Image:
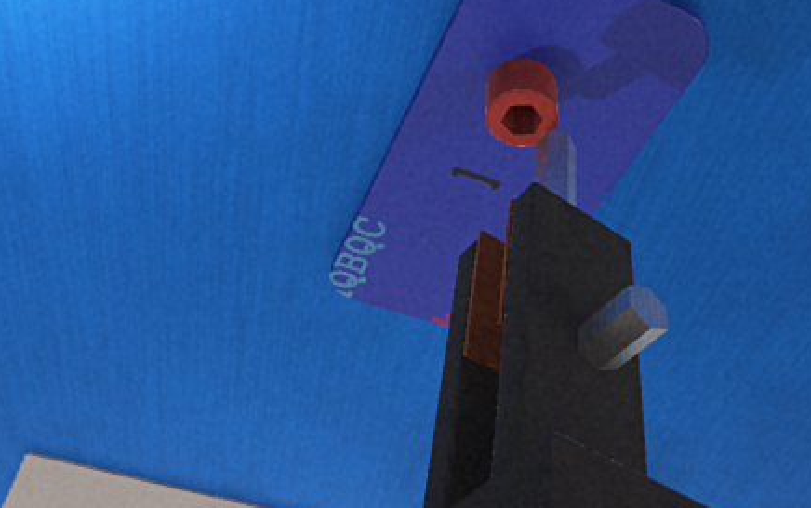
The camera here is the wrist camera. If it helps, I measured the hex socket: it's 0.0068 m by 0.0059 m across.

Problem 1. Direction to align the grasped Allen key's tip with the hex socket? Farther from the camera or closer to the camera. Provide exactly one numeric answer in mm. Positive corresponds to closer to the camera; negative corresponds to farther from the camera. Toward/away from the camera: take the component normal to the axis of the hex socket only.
3.1
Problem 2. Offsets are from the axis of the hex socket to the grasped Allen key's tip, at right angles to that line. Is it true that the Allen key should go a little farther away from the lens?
No
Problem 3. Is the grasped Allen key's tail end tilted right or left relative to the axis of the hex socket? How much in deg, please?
left, 3 degrees
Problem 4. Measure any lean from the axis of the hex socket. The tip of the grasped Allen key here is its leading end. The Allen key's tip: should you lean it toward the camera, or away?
toward
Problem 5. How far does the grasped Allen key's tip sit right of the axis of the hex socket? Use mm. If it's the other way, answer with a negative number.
5.3
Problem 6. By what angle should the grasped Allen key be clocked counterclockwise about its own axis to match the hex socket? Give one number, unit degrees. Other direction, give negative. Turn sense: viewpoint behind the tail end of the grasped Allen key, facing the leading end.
11
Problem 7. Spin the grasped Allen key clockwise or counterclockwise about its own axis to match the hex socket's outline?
counterclockwise
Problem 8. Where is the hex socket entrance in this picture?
(522, 120)
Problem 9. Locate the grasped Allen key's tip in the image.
(555, 145)
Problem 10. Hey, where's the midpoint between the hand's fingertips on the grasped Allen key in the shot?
(544, 245)
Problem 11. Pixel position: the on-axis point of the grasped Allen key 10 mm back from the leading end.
(554, 183)
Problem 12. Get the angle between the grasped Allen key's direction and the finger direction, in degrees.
0 degrees
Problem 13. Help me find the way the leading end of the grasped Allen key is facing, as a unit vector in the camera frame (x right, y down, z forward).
[-0.01, -0.66, 0.75]
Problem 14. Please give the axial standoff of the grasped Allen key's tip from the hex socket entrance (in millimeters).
2.6 mm
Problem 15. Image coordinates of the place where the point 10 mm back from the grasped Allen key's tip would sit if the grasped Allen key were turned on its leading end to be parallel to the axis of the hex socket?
(558, 187)
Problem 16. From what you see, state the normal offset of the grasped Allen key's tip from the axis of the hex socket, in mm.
6.1 mm
